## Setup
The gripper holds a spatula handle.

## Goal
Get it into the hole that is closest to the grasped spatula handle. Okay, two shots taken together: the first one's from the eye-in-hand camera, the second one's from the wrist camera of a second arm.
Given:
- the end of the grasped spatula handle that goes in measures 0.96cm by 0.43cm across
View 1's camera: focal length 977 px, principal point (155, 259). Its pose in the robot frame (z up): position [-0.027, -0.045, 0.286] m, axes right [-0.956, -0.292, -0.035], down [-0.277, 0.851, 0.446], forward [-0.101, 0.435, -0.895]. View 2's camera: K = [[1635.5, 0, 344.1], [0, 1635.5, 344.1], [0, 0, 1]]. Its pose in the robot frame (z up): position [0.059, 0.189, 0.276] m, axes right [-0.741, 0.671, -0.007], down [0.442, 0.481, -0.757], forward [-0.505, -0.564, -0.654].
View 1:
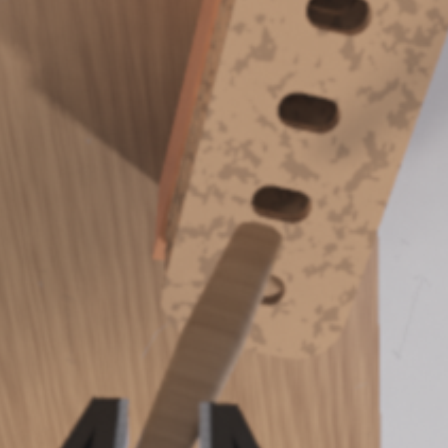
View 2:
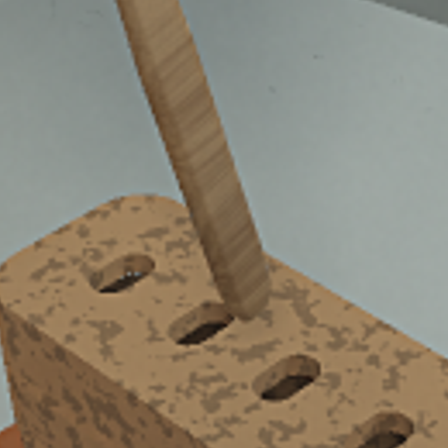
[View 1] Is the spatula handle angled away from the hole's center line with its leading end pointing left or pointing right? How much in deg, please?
11 degrees right
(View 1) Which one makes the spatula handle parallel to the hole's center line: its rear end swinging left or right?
right
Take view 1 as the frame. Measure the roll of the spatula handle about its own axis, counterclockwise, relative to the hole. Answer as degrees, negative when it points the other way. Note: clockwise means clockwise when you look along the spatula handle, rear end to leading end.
1
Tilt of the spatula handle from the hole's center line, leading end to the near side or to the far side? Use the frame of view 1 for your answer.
far side
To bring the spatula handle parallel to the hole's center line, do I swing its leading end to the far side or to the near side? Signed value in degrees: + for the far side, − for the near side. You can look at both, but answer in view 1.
-8
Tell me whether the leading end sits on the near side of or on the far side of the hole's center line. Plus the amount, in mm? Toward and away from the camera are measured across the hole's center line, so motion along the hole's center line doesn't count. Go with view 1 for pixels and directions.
3.2 mm to the near side
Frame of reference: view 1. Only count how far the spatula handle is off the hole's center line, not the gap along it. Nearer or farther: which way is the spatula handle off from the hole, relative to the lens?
Nearer
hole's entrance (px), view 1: (281, 204)
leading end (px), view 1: (262, 229)
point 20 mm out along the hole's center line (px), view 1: (289, 244)
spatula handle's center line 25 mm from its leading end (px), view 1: (241, 275)
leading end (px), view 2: (254, 310)
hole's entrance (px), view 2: (286, 377)
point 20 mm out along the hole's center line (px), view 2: (282, 285)
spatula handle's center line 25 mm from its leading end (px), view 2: (215, 199)
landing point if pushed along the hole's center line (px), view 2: (258, 391)
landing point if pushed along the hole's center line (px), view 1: (257, 194)
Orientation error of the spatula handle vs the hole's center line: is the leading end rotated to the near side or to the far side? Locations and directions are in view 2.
far side
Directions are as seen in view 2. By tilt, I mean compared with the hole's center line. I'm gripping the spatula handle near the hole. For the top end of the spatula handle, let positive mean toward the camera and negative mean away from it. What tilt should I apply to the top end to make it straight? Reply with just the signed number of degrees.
-7
